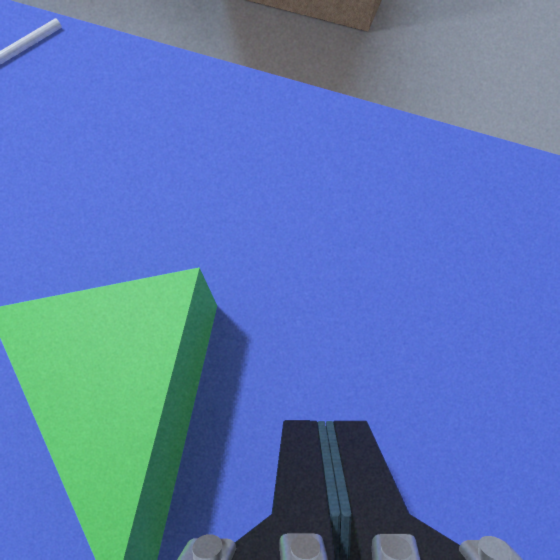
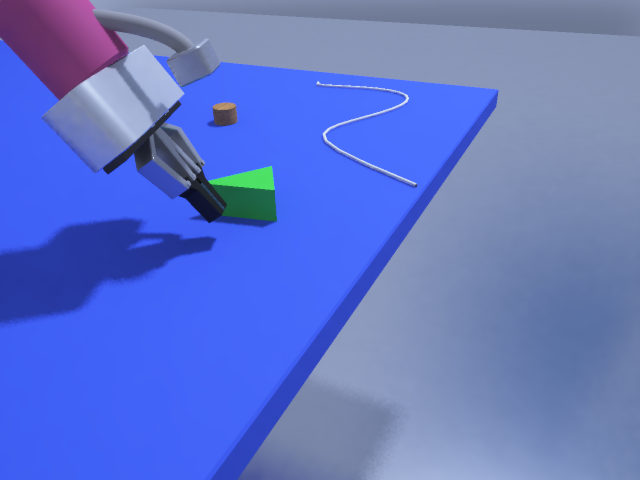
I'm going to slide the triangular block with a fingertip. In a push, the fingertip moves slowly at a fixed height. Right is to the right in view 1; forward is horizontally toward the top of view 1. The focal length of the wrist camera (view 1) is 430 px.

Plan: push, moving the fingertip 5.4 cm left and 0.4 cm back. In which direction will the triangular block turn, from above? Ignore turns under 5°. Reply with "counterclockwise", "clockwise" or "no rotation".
clockwise

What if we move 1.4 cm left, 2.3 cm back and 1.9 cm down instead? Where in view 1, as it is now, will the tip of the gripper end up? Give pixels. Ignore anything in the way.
[269, 538]
